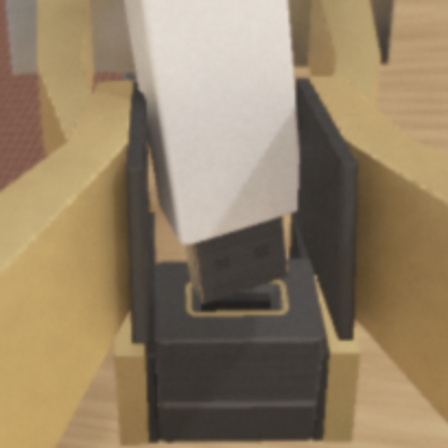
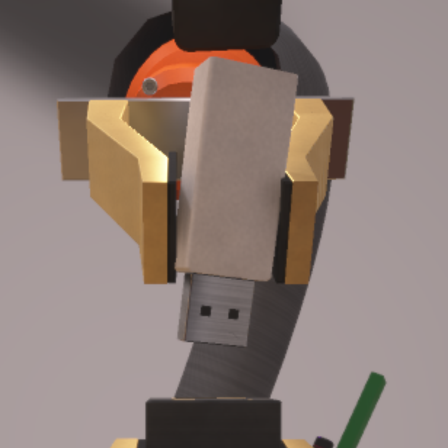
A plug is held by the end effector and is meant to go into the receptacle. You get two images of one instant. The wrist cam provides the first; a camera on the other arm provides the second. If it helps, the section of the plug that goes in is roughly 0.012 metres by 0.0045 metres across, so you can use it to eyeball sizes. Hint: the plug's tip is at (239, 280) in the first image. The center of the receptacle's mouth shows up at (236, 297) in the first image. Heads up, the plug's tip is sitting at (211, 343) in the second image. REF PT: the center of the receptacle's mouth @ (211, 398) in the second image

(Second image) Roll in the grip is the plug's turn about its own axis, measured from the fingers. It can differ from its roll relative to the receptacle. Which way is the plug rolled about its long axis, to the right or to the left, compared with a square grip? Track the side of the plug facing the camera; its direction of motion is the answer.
right
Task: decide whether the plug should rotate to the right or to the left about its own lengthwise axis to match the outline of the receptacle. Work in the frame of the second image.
left
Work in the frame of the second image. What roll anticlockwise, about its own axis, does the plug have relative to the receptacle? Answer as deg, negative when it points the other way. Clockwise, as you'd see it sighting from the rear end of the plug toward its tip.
17
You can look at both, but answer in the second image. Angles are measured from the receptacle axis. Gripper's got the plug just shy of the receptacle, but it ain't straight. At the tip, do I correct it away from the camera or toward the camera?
Toward
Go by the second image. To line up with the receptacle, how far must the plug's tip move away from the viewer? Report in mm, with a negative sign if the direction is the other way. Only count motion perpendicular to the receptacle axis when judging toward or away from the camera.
-6
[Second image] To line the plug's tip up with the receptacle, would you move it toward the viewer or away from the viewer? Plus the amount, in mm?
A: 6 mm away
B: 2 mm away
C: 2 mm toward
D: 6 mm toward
D
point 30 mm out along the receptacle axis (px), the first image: (242, 131)
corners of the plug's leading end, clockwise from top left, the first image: (190, 283), (276, 256), (290, 277), (202, 305)
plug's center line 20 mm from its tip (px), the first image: (224, 155)
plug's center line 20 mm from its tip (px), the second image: (225, 230)
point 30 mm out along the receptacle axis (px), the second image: (213, 223)
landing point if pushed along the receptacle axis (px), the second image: (210, 398)
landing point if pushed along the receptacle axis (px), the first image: (238, 331)
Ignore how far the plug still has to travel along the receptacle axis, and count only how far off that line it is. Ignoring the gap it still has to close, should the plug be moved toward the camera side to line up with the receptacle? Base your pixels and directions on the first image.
No
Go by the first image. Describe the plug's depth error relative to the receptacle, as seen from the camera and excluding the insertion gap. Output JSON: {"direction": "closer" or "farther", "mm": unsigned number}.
{"direction": "closer", "mm": 6}
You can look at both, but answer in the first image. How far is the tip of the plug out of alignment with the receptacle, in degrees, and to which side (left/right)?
7 degrees, right
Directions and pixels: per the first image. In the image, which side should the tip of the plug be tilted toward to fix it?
Left
